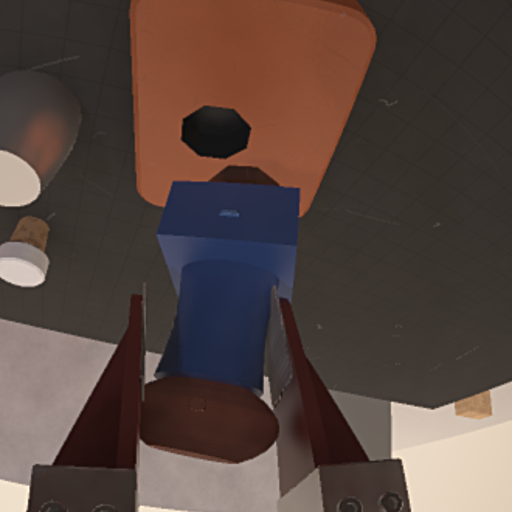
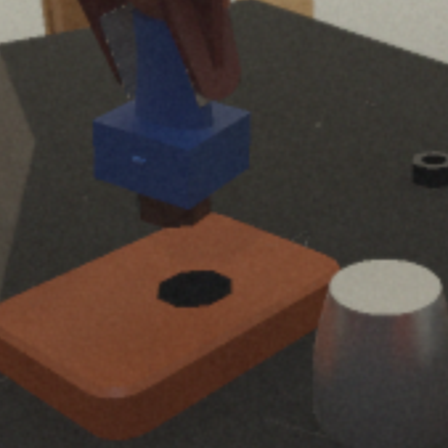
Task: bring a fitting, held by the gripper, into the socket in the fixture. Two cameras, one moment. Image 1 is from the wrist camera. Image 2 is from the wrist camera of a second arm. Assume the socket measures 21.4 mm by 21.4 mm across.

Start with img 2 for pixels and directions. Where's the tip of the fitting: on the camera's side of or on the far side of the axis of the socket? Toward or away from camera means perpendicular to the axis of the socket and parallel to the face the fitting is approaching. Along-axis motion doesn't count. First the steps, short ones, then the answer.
Img 2: leading end at (173, 210), socket at (194, 288)
Img 1: leading end at (245, 190), socket at (215, 133)
Let g be the gap along the axis, d the offset away from img 2's camera, and s the offset to the right in img 2
s ≈ -4.1 mm
In img 2 it looks 22.8 mm out along the axis: 0.87 g + 0.49 d = 22.8
In img 1 it looks 9.3 mm across the axis (right is positive): 0.73 d - 0.68 s = 9.3
Solving: g = 21.2 mm, d = 8.9 mm
So: Far side

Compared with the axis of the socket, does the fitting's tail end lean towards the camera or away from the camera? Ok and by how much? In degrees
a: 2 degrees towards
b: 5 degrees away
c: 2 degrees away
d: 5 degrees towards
d
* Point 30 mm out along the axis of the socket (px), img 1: (211, 203)
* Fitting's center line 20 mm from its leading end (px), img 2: (173, 148)
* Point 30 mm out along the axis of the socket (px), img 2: (186, 194)
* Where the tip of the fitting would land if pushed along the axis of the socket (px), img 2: (179, 275)
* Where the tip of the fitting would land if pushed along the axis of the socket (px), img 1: (244, 143)

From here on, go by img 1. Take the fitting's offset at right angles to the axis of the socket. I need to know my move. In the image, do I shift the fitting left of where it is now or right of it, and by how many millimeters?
Left of it, 9.1 mm
